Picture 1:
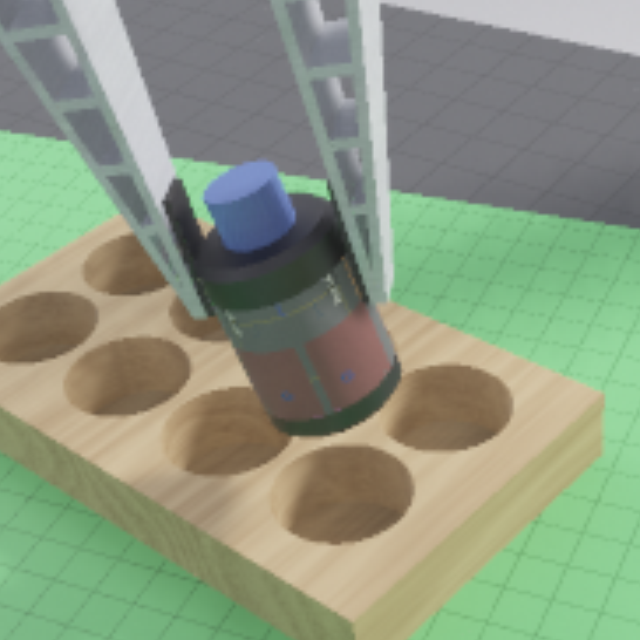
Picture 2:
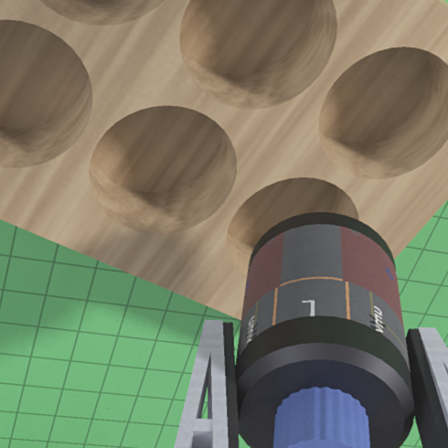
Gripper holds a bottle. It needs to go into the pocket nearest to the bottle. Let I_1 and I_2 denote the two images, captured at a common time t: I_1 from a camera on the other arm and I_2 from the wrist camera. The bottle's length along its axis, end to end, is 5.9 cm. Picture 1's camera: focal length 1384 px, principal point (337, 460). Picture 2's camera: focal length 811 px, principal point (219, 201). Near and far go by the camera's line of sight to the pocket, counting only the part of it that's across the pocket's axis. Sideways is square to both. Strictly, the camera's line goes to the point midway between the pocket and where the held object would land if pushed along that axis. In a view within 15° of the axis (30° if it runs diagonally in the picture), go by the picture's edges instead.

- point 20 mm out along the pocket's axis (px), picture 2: (313, 283)
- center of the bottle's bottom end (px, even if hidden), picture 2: (321, 269)
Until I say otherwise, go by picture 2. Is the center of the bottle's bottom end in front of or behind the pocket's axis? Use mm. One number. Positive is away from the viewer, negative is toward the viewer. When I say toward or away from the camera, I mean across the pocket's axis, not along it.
-6.8
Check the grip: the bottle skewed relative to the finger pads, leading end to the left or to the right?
right
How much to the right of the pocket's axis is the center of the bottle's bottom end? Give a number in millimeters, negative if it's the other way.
+3.1
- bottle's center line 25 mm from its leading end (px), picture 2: (321, 340)
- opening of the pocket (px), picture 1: (341, 492)
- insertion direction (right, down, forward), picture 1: [0.10, 0.74, 0.66]
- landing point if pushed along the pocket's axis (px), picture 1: (347, 471)
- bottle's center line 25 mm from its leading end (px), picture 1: (298, 311)
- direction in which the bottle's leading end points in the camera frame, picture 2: [0.11, -0.51, 0.85]
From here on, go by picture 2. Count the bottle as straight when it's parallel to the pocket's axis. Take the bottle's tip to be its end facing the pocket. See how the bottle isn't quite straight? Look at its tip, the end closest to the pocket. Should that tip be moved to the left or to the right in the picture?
Left
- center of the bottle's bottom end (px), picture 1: (337, 396)
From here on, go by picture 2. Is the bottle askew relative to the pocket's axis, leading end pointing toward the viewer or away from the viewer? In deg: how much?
8° away
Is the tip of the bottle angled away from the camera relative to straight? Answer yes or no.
yes
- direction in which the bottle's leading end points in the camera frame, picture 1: [0.35, 0.74, 0.57]
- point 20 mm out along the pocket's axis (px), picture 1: (333, 429)
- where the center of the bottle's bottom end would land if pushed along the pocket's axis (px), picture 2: (296, 212)
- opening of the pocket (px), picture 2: (293, 236)
